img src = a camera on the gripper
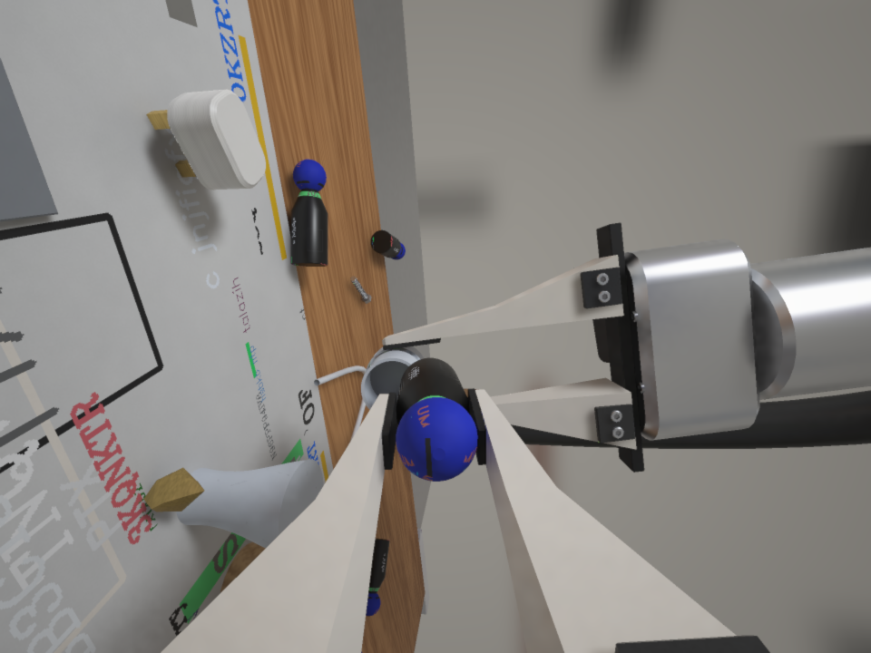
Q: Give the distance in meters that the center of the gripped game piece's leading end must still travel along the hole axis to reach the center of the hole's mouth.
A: Hard to tell when looking along the axis: probably 0.0000 to 0.0140 m. A look from the side would help.
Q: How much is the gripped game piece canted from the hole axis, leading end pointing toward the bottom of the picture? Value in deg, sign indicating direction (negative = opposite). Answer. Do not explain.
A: 1
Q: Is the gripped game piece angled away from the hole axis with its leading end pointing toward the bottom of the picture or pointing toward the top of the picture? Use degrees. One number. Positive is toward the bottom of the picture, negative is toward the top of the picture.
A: 1
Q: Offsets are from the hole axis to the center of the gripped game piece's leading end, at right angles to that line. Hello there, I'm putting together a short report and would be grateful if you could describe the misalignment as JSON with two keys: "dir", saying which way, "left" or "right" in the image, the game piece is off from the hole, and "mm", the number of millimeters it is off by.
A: {"dir": "right", "mm": 17.1}
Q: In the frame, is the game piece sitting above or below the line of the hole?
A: Above
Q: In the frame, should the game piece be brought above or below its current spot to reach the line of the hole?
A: Below
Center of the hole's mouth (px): (392, 388)
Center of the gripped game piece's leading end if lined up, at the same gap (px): (390, 395)
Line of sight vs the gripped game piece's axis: 13°
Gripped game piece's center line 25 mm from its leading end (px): (431, 402)
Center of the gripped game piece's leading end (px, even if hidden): (429, 386)
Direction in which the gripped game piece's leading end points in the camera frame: [-0.05, -0.09, 1.00]
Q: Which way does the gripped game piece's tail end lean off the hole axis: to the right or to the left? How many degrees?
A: 1° right
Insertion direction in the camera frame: [-0.02, -0.10, 1.00]
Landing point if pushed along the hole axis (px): (429, 381)
